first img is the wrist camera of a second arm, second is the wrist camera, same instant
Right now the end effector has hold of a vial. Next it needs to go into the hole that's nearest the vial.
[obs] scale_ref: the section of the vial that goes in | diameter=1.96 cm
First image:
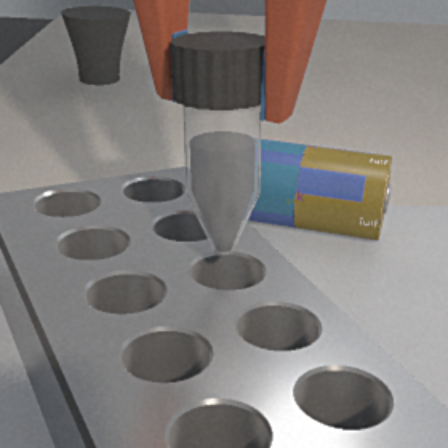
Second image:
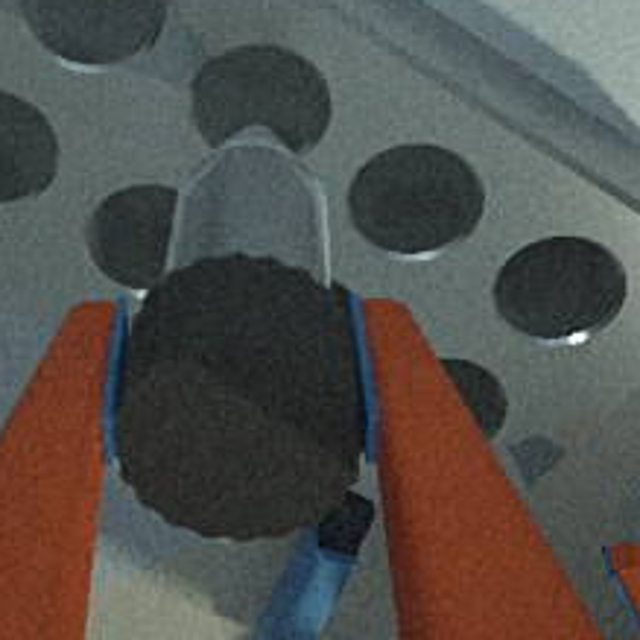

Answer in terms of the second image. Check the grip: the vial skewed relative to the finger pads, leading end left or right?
Right

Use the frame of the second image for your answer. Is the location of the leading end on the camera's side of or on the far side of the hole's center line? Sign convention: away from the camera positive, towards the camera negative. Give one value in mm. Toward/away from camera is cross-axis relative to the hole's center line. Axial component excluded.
+1.4

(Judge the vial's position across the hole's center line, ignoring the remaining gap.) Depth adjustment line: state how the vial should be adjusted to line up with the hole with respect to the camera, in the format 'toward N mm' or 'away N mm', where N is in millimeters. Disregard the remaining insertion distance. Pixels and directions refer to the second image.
toward 1.4 mm

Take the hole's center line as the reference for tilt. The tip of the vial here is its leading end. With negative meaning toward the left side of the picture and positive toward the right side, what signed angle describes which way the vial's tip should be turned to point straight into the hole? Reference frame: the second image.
-3°

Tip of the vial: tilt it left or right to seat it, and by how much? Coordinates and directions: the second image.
Left by 3°

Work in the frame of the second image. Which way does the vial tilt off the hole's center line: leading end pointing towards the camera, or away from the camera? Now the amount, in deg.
1 degree away
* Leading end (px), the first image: [223, 251]
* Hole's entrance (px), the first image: [227, 269]
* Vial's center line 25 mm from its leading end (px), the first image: [222, 164]
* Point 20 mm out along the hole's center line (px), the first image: [229, 204]
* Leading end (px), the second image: [255, 139]
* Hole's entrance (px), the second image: [258, 108]
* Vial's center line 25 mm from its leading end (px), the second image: [249, 245]
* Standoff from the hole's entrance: 6.3 mm
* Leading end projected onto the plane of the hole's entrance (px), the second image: [255, 116]
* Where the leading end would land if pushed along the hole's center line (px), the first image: [223, 271]
